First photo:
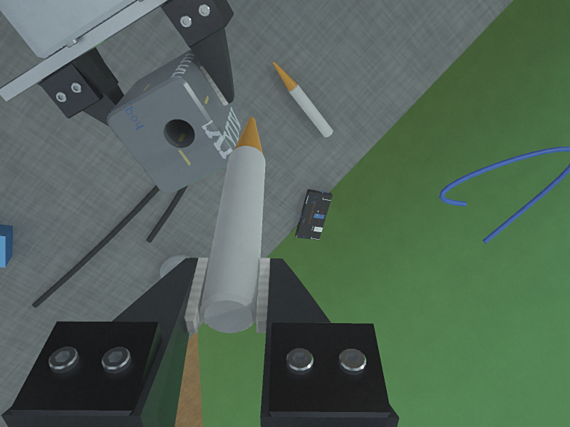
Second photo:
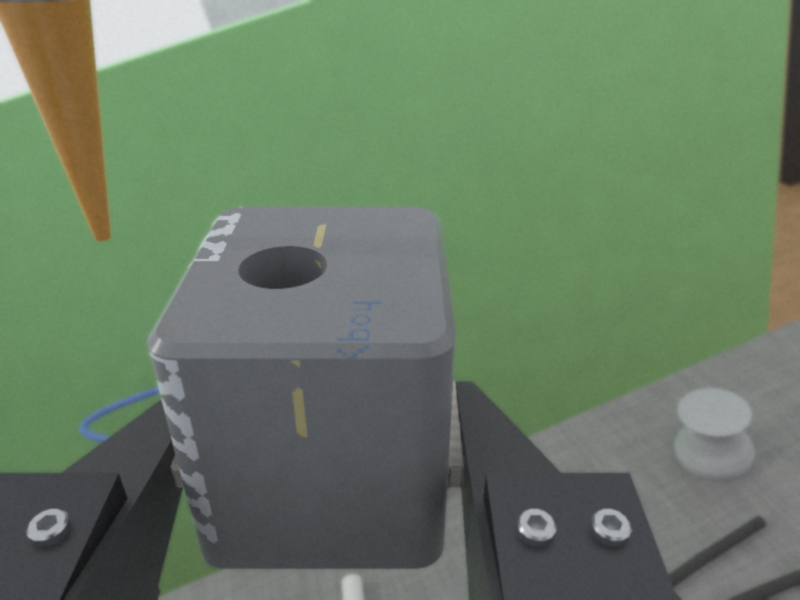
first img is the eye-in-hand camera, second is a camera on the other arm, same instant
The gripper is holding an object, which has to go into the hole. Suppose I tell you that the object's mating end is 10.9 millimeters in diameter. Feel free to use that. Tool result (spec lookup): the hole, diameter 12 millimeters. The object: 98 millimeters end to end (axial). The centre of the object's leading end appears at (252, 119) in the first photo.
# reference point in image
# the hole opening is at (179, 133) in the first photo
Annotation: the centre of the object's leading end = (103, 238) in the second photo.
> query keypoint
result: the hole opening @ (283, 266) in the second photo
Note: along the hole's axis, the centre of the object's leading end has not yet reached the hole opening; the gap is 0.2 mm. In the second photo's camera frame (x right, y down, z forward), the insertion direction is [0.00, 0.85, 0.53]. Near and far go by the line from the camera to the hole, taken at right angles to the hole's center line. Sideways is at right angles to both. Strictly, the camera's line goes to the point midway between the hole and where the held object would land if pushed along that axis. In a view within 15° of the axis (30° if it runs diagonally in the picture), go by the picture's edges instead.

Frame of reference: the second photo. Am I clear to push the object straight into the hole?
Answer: No. Shift the object 23 mm right and 17 mm towards the camera. Then push it straight in.
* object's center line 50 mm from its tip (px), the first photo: (243, 190)
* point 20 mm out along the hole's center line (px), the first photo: (168, 157)
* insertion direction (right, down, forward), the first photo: [0.00, -0.56, 0.83]
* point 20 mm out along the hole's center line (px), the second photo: (267, 120)
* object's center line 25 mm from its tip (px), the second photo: (57, 59)
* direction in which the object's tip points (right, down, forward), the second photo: [0.00, 0.86, 0.51]
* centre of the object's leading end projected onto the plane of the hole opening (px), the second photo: (103, 239)
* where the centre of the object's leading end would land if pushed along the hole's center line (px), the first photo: (252, 119)
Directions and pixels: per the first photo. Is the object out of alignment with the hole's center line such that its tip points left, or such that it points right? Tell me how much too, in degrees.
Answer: left, 1°
